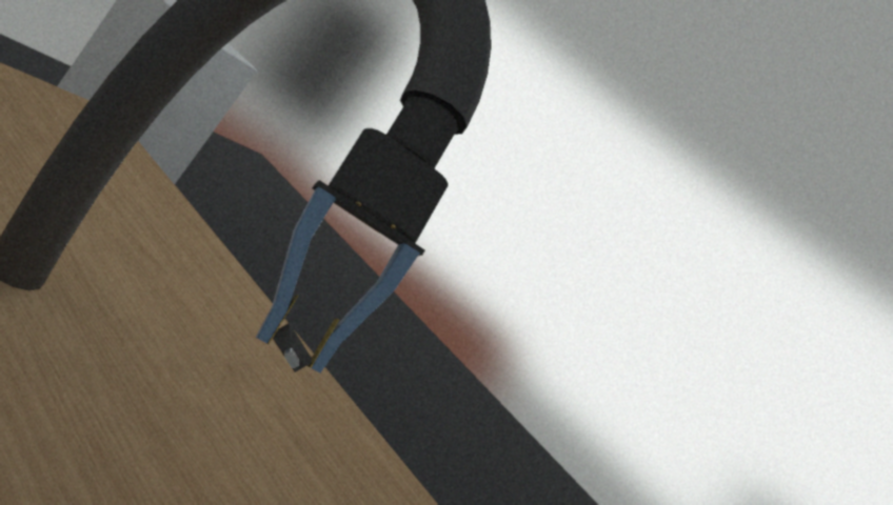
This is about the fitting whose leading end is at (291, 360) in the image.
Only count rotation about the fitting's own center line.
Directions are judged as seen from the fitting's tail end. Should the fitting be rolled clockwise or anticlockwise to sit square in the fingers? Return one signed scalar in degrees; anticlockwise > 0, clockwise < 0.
-27

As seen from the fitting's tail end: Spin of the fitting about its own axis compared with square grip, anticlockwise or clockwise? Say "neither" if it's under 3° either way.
anticlockwise

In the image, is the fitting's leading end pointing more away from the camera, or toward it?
toward

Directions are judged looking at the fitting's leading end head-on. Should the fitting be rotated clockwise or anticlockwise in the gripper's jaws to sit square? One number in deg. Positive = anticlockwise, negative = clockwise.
27

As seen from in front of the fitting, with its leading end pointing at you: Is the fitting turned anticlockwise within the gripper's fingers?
no
